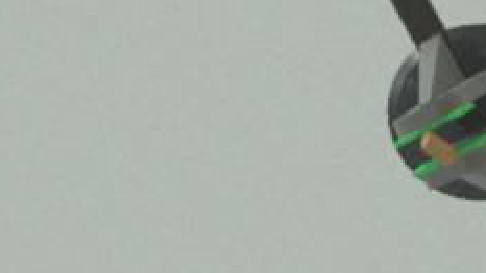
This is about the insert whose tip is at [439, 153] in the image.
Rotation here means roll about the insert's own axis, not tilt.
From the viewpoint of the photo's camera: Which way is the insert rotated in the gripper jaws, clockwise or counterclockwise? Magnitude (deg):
counterclockwise, 26.2°
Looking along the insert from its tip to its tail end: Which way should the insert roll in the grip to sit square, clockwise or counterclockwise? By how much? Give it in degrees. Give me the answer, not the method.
clockwise, 26.2°
